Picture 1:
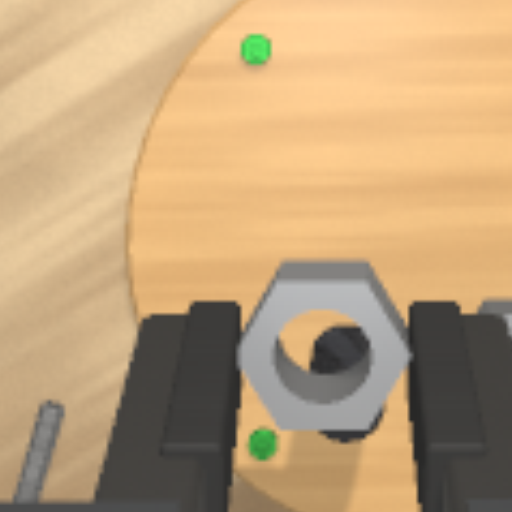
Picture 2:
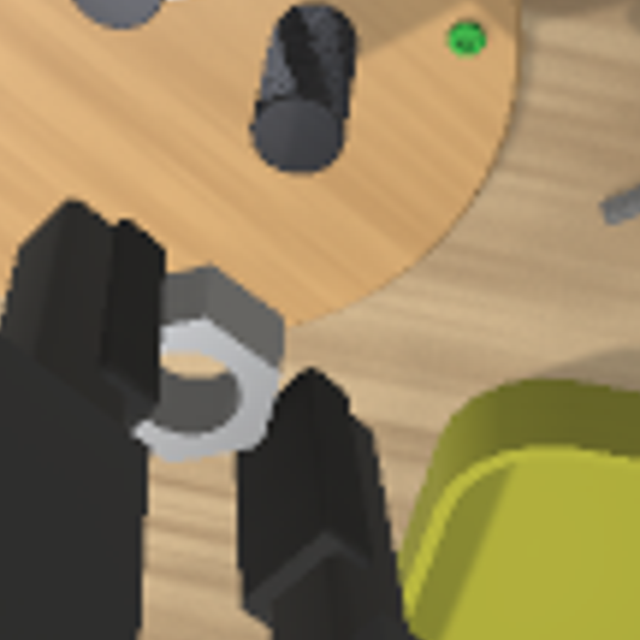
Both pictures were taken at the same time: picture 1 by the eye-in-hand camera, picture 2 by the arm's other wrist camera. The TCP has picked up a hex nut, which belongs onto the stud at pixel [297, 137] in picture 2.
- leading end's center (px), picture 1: (326, 330)
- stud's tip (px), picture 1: (346, 405)
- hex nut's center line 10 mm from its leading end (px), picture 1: (322, 356)
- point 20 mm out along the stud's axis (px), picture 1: (347, 454)
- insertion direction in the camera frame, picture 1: [-0.01, -0.11, 0.99]
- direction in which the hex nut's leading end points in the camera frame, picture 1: [0.03, -0.16, 0.99]
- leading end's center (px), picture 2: (194, 336)
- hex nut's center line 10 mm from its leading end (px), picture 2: (186, 392)
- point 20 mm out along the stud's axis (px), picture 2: (279, 233)
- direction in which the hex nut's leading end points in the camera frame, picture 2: [0.08, -0.48, 0.87]
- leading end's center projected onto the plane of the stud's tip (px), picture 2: (220, 231)
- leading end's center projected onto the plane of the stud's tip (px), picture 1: (327, 291)
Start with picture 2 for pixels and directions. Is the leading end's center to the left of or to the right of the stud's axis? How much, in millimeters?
6.8 mm left
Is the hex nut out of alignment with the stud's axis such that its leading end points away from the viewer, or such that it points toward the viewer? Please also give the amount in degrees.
2 degrees away
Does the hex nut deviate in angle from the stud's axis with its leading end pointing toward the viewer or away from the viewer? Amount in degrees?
2 degrees away
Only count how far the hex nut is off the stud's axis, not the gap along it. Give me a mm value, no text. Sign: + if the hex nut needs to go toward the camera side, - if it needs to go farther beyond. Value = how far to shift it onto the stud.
16.3
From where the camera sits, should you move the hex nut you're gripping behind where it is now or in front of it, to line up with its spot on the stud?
In front
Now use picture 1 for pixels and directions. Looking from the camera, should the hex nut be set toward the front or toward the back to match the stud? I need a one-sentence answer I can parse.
It should be set toward the back.
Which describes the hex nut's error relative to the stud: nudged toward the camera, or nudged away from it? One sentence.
It's nudged toward the camera.
